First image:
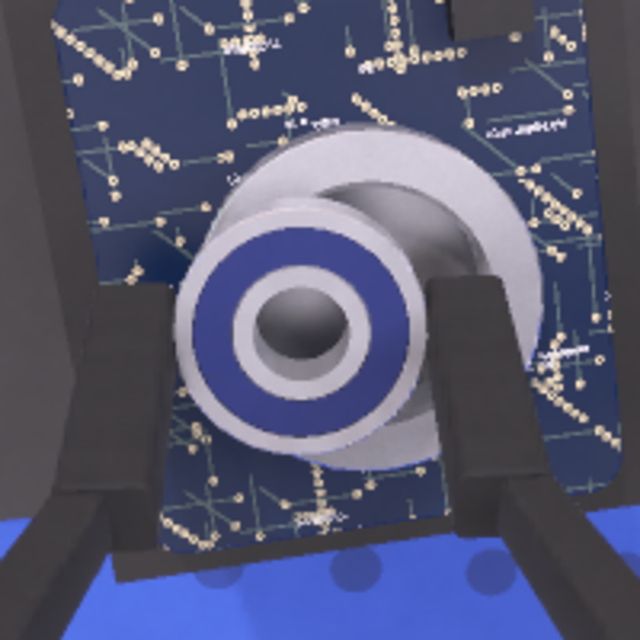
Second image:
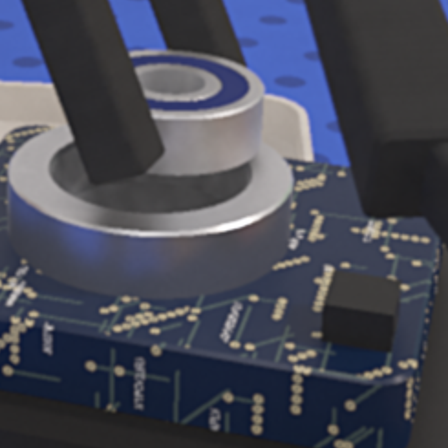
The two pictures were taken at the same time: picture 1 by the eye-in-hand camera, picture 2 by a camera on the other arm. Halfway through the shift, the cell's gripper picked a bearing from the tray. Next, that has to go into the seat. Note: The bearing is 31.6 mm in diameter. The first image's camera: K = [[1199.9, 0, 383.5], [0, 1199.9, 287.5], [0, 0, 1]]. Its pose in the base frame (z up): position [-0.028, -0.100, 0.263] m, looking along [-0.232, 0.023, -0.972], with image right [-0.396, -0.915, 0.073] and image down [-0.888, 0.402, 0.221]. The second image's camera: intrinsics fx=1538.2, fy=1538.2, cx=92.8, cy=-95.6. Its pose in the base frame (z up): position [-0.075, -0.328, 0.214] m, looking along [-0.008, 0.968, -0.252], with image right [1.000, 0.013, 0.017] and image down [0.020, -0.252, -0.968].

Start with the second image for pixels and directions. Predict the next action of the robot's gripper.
Move the bearing 2.8 mm left and 8.7 mm to the near side. Then guide it straight in.
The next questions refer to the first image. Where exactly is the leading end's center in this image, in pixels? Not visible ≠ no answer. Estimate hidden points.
(301, 315)
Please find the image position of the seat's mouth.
(370, 306)
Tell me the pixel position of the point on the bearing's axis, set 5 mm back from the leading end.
(301, 324)
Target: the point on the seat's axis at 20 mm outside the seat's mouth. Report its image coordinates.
(380, 347)
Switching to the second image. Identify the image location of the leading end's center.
(167, 136)
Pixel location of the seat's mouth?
(150, 168)
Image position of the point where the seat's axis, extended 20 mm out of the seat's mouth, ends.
(153, 54)
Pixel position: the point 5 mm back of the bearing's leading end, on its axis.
(169, 108)
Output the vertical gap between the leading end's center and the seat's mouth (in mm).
2.1
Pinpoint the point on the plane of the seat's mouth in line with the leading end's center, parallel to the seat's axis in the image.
(167, 147)
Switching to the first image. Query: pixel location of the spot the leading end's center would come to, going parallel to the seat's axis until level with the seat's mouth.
(301, 311)
